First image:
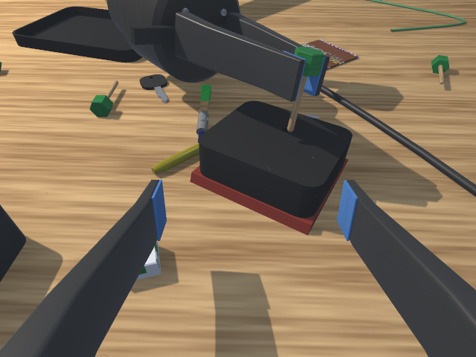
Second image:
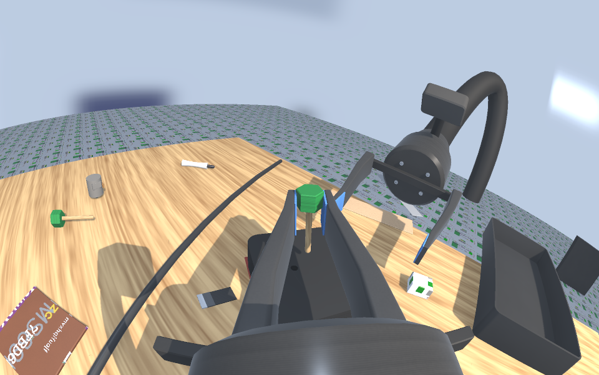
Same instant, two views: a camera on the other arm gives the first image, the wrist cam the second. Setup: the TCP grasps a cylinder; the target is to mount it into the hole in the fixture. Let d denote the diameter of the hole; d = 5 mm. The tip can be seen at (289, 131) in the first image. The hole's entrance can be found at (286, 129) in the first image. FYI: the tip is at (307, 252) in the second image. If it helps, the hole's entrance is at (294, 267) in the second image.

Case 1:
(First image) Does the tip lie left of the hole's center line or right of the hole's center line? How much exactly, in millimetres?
right, 2.5 mm
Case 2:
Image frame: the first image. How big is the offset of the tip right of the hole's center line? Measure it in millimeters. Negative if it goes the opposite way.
2.5
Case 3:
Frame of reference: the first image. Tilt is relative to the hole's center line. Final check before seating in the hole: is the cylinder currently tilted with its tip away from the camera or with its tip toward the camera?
It is tilted with its tip 5.1° toward the camera.
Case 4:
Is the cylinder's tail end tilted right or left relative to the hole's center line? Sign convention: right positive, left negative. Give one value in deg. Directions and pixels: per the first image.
4.0
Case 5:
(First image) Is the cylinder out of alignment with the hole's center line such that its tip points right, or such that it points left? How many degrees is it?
left, 4.0 degrees
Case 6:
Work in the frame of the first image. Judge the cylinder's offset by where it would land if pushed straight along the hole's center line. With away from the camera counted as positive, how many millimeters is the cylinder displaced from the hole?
-13.0 mm
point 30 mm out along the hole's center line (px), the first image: (293, 88)
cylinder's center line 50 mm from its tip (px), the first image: (310, 50)
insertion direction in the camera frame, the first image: [-0.05, 0.77, 0.64]
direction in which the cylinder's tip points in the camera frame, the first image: [-0.14, 0.81, 0.58]
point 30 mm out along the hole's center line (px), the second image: (299, 234)
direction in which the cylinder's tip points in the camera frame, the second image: [-0.01, 0.89, 0.46]
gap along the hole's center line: 6.7 mm
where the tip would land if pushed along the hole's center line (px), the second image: (306, 258)
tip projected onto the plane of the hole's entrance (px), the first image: (288, 140)
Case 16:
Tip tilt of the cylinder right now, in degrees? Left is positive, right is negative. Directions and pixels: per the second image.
-6.4°
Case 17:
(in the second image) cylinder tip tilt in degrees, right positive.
6.4
